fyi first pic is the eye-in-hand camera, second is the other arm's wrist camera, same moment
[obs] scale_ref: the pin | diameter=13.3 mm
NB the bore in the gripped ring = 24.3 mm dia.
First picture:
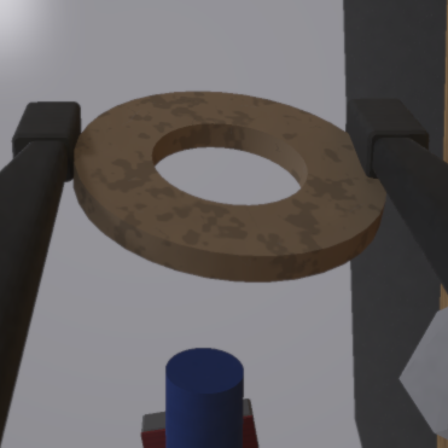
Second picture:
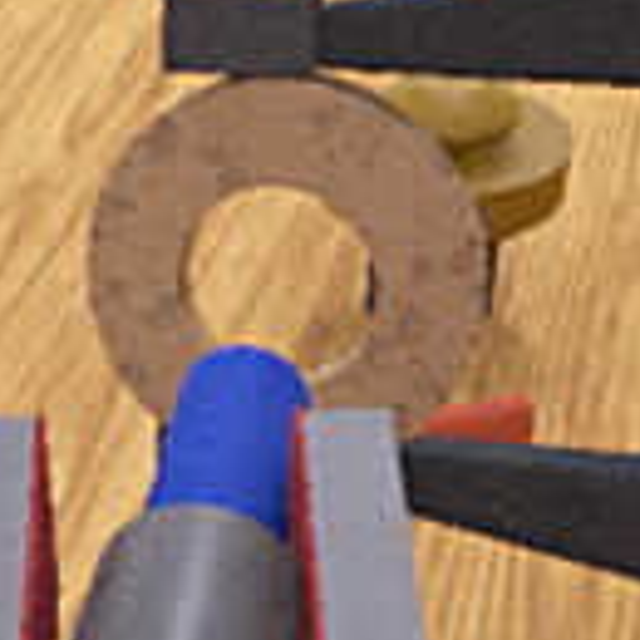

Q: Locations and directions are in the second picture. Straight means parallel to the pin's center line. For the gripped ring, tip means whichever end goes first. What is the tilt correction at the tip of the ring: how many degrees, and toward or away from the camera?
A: 4° away from the camera

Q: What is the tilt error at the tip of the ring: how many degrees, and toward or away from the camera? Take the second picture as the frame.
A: 4° toward the camera

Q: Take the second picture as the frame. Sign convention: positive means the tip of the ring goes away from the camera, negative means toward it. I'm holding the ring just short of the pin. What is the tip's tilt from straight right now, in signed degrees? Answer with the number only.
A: -4

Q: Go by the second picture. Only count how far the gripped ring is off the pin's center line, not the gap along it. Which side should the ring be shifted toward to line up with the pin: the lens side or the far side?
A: the lens side

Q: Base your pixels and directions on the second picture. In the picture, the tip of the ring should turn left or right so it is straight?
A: right
